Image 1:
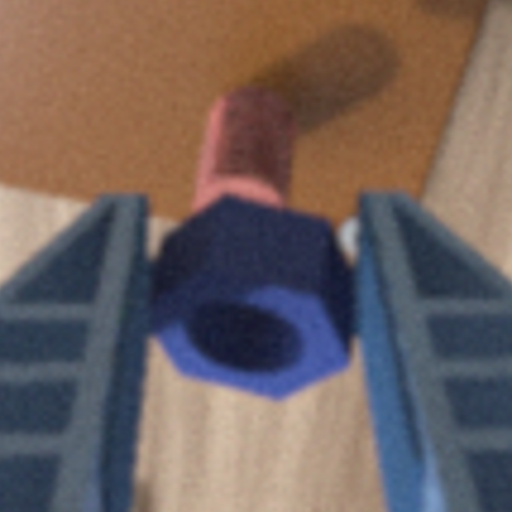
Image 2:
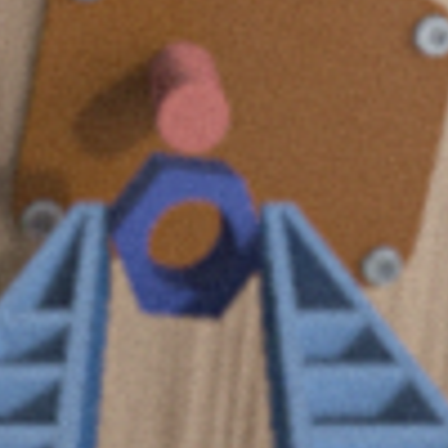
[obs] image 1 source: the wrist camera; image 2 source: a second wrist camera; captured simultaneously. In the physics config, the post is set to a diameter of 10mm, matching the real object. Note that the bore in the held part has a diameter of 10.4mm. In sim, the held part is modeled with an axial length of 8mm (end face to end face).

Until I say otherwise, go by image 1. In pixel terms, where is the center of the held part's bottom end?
(262, 259)
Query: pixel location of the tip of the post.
(240, 214)
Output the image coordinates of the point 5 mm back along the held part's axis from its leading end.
(251, 304)
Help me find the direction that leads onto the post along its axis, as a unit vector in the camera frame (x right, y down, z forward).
[0.08, -0.54, 0.84]
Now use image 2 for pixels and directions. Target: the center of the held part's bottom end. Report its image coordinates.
(177, 222)
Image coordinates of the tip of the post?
(193, 120)
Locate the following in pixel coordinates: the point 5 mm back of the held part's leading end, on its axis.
(186, 235)
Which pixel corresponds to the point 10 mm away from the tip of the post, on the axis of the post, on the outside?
(201, 152)
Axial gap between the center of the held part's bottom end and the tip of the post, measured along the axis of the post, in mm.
14.5 mm
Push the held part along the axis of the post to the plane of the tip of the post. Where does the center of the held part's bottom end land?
(168, 168)
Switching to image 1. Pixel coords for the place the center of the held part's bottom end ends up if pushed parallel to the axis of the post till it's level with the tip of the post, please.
(272, 162)
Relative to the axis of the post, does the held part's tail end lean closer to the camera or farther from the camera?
Farther
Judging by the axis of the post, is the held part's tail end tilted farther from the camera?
Yes
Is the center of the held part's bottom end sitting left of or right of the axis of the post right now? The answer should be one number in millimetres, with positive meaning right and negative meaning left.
2.6
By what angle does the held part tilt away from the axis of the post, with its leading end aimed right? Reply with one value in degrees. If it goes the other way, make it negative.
5
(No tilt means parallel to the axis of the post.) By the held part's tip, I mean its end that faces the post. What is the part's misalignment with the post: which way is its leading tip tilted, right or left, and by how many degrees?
Right, 5 degrees
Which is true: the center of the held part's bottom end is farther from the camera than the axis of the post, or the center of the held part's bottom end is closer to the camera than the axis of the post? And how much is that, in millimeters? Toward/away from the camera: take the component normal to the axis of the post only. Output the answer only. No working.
7.0 mm closer
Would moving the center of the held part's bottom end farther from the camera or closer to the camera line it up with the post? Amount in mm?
7.0 mm farther
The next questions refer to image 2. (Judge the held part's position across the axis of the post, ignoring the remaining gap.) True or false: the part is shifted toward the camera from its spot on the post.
False
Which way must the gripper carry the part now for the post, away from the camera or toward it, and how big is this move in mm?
Toward the camera, 5.9 mm.
